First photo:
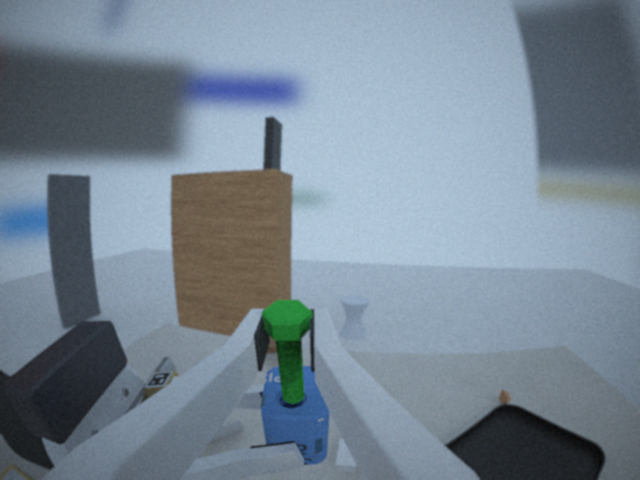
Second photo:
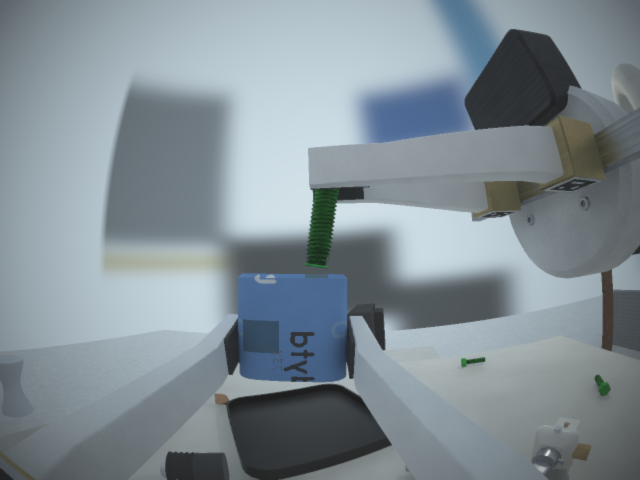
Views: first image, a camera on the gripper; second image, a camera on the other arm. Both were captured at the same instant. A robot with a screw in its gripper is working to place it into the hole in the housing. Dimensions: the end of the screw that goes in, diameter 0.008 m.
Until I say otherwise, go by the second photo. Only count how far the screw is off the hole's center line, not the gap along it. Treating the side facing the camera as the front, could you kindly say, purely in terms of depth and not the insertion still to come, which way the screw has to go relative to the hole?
Toward the front

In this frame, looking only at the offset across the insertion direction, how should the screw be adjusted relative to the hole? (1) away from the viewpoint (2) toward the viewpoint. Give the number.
2

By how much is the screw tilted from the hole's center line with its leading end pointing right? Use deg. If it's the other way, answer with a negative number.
-7.4

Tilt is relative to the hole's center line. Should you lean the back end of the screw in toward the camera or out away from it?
away
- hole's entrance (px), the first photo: (291, 397)
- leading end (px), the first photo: (293, 395)
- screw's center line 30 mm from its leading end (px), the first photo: (287, 329)
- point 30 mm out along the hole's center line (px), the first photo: (288, 327)
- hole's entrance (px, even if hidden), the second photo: (311, 274)
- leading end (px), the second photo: (316, 267)
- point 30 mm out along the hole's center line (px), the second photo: (312, 179)
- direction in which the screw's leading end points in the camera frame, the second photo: [-0.13, 0.99, -0.11]
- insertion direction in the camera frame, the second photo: [0.00, 0.99, -0.14]
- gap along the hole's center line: 2 mm
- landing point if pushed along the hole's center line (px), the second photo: (316, 274)
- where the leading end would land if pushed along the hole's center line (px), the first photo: (293, 400)
